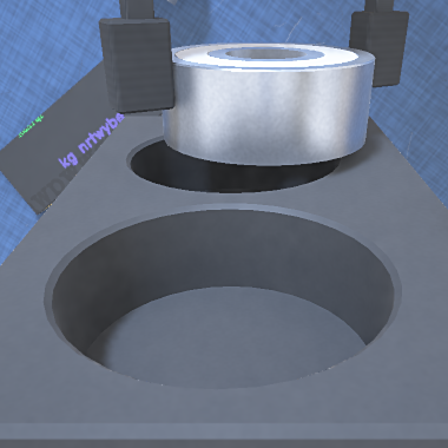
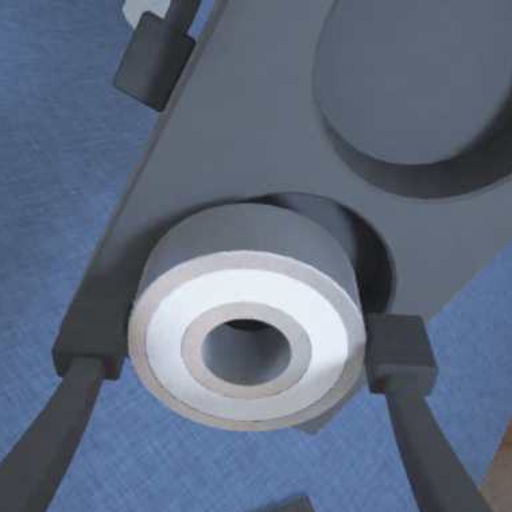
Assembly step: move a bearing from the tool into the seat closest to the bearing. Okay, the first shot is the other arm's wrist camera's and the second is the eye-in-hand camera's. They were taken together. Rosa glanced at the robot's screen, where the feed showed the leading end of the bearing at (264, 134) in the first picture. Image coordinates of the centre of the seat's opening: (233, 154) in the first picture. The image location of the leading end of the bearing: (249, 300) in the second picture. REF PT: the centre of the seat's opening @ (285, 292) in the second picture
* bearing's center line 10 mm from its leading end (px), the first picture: (265, 86)
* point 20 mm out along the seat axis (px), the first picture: (232, 54)
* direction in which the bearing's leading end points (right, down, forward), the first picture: [0.00, 0.86, 0.51]
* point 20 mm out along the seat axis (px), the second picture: (288, 357)
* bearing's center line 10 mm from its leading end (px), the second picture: (247, 331)
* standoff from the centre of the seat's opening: 3.3 mm
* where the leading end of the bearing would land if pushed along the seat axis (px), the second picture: (249, 290)
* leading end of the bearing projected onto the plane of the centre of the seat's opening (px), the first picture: (264, 149)
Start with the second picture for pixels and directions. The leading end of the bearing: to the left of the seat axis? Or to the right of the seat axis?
left
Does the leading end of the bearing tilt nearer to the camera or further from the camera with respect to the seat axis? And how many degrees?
0°
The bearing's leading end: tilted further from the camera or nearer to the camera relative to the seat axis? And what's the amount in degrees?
0°
